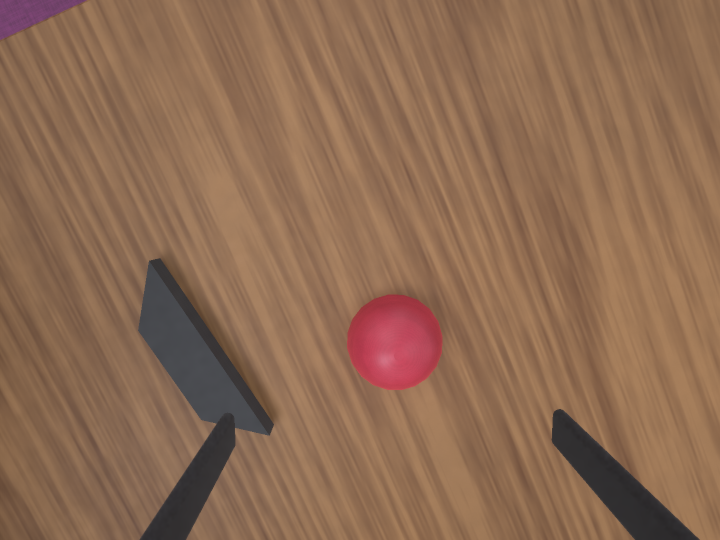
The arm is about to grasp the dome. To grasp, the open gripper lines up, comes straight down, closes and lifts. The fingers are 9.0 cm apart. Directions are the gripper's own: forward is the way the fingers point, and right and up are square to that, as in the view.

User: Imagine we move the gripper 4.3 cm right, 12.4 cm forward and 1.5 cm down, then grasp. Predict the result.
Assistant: A finger hits the dome on the way in.

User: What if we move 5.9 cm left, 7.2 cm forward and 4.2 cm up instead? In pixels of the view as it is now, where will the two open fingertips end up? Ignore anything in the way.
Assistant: (137, 259) and (347, 257)

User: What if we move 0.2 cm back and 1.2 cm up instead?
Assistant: (231, 392) and (556, 388)
